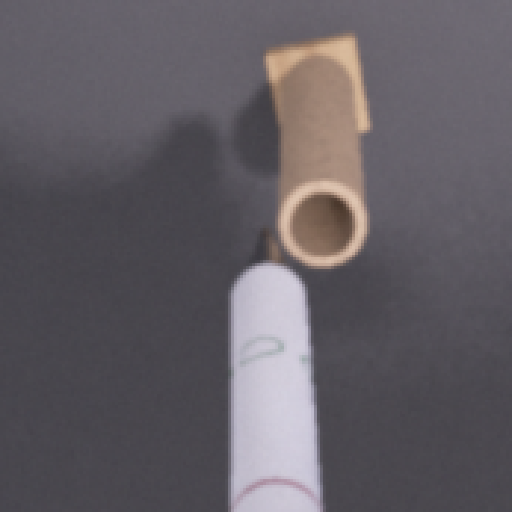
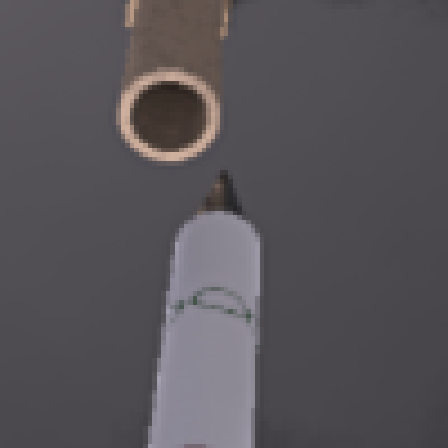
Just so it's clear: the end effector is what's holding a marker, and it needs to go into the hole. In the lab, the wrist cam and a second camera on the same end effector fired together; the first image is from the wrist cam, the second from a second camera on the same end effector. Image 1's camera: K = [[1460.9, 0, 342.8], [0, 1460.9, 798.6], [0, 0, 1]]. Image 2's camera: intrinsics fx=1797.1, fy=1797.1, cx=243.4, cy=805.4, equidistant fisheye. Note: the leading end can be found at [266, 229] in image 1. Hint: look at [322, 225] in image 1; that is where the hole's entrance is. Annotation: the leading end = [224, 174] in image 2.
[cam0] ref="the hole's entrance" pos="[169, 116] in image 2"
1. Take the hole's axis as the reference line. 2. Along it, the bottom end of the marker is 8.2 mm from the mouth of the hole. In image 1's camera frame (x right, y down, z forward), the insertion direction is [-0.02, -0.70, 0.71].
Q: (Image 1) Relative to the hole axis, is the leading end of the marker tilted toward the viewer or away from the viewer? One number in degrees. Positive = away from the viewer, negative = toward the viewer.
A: 0
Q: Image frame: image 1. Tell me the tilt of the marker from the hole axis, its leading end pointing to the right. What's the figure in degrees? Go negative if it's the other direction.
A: -2
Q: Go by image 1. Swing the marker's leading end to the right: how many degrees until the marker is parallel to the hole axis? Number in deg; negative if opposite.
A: +2
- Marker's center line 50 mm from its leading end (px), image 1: [271, 379]
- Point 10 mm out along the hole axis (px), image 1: [323, 250]
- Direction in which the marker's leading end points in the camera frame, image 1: [-0.05, -0.70, 0.71]
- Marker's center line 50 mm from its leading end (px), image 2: [210, 335]
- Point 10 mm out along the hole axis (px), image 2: [166, 142]
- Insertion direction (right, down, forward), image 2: [0.00, -0.69, 0.72]
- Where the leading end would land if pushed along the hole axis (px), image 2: [225, 152]
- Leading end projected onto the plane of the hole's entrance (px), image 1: [266, 208]
